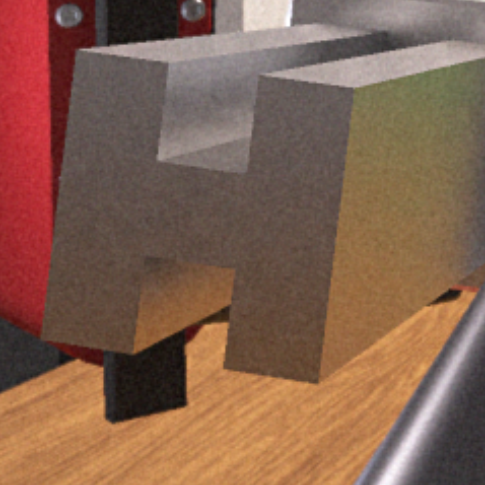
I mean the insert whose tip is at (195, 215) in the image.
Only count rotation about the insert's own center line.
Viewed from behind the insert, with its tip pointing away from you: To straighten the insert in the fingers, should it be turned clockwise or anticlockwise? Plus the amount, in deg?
Clockwise, 8.8 degrees

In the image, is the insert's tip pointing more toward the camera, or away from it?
Toward

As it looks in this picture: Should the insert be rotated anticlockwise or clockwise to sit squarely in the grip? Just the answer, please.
Anticlockwise

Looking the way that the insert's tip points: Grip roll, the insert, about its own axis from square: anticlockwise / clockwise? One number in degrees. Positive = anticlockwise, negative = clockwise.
8.8

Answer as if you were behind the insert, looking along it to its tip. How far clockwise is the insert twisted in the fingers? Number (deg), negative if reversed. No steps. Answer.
-8.8
